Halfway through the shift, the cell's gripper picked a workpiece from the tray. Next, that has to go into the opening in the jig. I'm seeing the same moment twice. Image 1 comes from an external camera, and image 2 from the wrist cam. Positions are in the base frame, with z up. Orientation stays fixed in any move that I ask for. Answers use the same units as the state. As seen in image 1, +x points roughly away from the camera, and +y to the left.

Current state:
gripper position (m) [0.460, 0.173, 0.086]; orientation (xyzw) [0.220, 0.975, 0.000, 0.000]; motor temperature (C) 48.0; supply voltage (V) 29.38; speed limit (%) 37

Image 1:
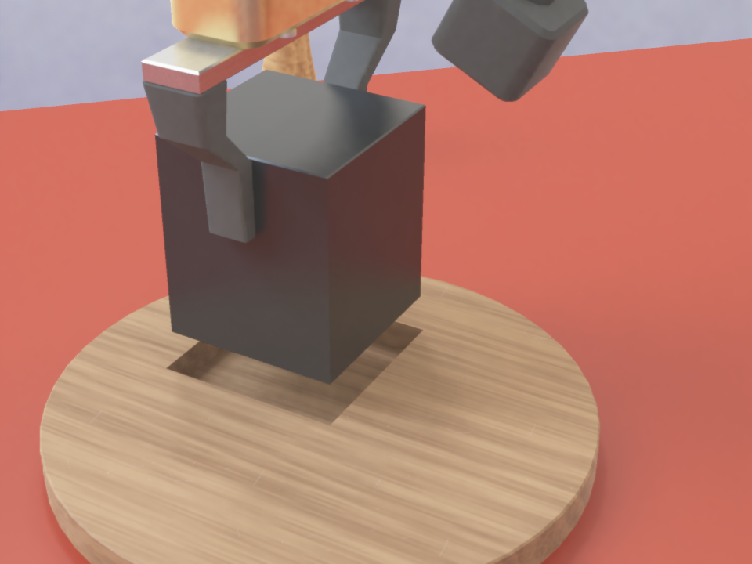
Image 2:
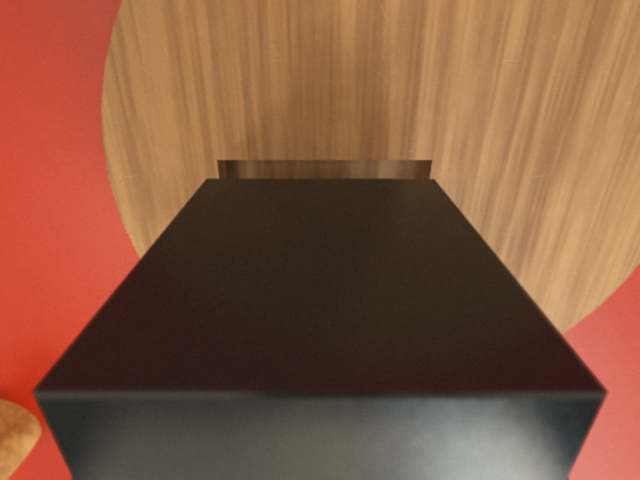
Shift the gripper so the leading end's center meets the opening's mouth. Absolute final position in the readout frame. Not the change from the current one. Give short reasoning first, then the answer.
Now at [0.460, 0.173, 0.086]
Move by [-0.001, 0.001, -0.012]
x: 0.460 - 0.001 = 0.459
y: 0.173 + 0.001 = 0.174
z: 0.086 - 0.012 = 0.074
=> [0.459, 0.174, 0.074]
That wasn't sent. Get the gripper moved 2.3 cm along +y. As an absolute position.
[0.460, 0.196, 0.086]
